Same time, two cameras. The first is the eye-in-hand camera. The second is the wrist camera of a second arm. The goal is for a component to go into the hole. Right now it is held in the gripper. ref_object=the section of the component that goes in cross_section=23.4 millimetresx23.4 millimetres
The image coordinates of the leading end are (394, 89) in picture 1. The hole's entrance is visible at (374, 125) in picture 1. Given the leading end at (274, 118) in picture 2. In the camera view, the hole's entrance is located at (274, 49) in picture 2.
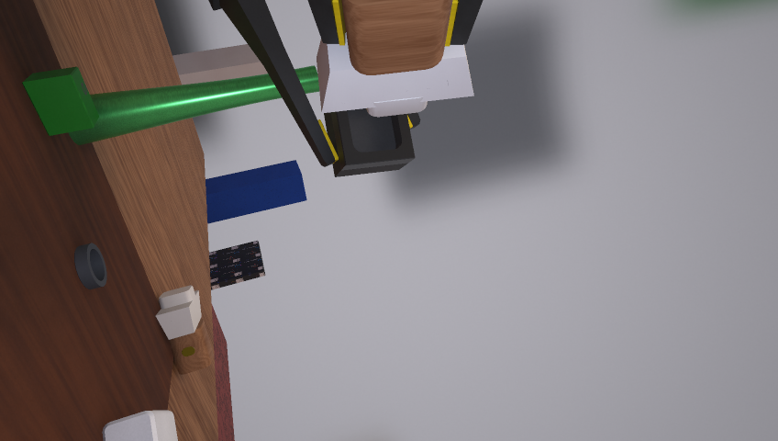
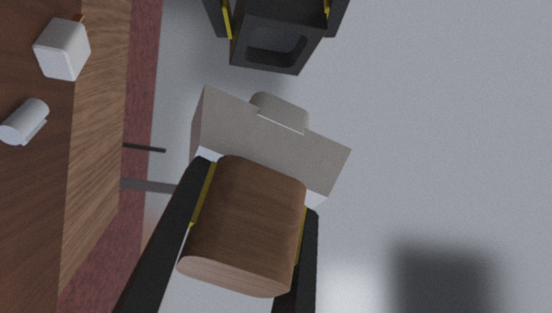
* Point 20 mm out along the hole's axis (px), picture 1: (388, 110)
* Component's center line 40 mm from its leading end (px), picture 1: (394, 18)
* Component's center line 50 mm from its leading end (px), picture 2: (241, 241)
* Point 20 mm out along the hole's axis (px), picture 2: (275, 90)
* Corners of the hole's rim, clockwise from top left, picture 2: (254, 25), (311, 36), (291, 69), (242, 60)
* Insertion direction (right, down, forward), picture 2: [-0.02, -0.94, 0.34]
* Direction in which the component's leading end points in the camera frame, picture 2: [0.20, -0.80, 0.57]
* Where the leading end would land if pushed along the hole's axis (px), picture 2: (273, 43)
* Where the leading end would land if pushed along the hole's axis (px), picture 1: (370, 119)

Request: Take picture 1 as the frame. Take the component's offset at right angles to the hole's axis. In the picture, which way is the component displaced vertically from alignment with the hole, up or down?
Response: Up

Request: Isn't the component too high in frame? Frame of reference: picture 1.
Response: Yes

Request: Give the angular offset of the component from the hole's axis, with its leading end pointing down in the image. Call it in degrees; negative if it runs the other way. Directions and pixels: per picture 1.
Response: +8

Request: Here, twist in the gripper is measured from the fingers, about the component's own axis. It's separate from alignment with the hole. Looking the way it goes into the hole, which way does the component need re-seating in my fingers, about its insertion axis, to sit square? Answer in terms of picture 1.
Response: Clockwise

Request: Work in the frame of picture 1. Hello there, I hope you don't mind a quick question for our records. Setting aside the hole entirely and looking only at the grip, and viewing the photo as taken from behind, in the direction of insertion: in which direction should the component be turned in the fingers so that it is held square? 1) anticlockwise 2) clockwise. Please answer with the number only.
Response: 2

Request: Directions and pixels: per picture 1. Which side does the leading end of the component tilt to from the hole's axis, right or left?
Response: Right

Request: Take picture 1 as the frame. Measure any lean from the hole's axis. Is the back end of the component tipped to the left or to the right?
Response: left

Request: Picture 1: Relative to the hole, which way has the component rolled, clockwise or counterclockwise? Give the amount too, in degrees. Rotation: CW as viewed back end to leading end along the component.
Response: Clockwise, 5°

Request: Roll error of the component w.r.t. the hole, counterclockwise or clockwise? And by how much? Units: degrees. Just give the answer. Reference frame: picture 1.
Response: Clockwise, 5°
